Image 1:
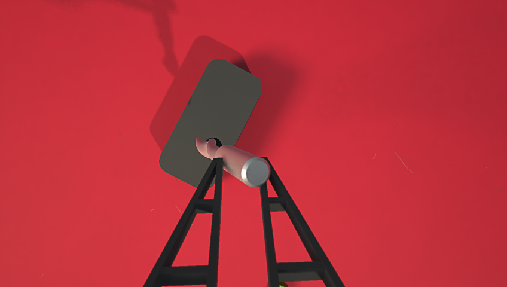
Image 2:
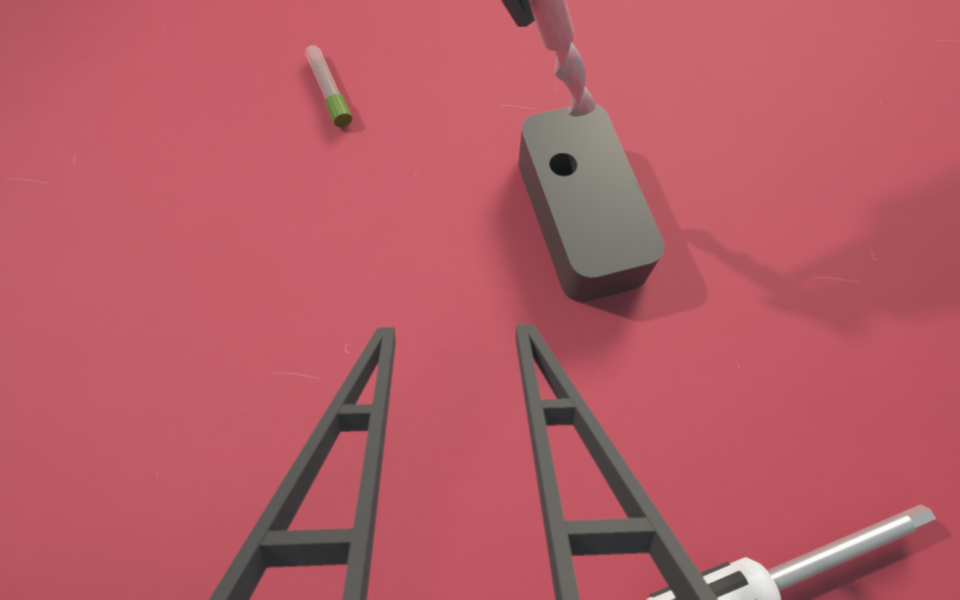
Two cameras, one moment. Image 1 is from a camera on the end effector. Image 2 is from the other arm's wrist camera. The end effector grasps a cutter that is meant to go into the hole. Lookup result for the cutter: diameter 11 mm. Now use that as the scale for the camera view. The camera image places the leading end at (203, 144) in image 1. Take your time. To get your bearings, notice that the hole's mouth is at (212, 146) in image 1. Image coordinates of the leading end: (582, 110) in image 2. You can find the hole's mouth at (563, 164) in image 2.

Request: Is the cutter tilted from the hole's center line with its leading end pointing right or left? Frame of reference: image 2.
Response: Right

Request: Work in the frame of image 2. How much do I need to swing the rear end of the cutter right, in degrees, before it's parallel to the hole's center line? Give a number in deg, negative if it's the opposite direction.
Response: +17

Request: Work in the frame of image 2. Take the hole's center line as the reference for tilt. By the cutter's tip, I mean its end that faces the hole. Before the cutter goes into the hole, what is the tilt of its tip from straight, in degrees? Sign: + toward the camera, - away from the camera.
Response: -13°

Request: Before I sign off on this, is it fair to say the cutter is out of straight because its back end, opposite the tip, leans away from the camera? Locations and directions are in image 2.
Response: No

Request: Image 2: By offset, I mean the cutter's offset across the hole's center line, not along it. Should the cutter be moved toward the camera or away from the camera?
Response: toward the camera

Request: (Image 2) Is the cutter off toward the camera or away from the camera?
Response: away from the camera

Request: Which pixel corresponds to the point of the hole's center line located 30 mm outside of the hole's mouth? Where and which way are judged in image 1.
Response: (208, 146)

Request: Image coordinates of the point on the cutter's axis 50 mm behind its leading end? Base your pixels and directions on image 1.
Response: (228, 157)

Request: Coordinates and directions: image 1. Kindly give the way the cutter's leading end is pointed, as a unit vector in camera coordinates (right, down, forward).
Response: [-0.37, -0.12, 0.92]

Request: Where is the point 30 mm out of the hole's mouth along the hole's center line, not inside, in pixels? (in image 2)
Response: (572, 122)

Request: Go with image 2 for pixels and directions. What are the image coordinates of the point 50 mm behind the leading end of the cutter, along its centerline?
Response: (556, 31)

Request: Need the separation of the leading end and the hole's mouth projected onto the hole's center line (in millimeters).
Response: 37 mm

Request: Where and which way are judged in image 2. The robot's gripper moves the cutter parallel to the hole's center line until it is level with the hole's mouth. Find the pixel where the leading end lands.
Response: (569, 163)

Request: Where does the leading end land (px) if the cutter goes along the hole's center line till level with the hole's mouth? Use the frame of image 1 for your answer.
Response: (209, 144)

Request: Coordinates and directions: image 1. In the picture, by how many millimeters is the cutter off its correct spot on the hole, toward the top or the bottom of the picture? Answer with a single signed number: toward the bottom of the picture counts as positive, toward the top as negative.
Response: -2 mm

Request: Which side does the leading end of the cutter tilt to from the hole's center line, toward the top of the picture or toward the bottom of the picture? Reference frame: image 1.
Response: Up

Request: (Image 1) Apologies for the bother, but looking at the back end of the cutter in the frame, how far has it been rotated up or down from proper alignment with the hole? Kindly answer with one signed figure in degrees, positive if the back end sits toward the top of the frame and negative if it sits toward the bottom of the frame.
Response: -7°

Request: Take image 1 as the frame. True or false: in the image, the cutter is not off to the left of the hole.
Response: False
